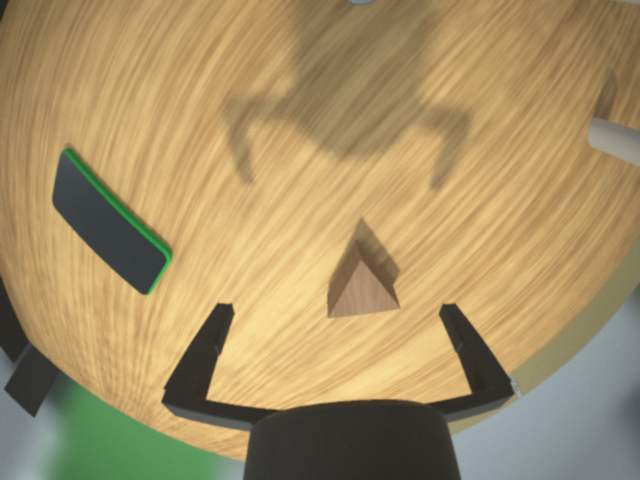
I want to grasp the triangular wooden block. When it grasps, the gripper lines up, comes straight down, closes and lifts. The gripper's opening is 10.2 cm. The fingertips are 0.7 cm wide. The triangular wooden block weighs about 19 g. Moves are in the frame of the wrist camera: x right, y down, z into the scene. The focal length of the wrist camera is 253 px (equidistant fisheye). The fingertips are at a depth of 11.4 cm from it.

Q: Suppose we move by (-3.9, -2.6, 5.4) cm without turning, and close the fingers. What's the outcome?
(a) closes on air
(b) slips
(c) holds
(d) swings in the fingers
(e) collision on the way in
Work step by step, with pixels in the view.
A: Open fingertips: (206, 249) and (351, 252)
Their height above the table: 0.6 cm
Way in: a finger hits the triangular wooden block at (356, 273).
Answer: e
